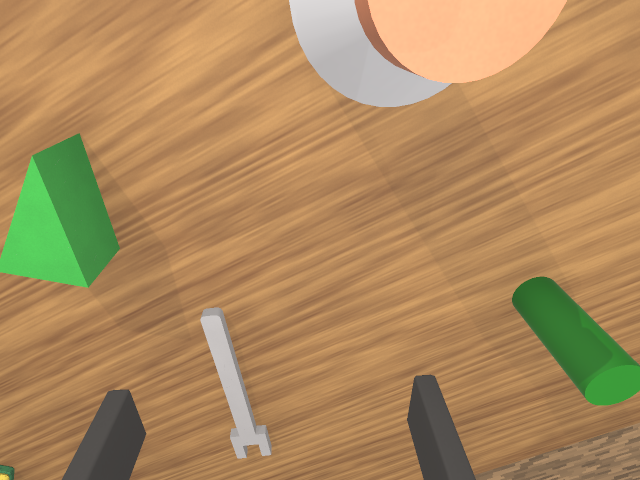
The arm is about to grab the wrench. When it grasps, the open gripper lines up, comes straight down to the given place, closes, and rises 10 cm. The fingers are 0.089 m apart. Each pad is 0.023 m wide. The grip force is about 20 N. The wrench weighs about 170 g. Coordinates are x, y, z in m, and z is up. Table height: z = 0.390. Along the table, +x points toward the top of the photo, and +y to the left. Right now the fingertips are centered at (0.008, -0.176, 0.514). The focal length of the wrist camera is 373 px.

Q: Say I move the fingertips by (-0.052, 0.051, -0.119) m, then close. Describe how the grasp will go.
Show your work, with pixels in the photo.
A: Open fingertips: (145, 305) and (279, 299)
Their height above the table: 0.005 m
Way in: clear.
The fingers overlap it by 0.003 m from their tips.
They meet a corner or a slope.
That's too steep for friction to hold.
Answer: It slips out as the fingers close.
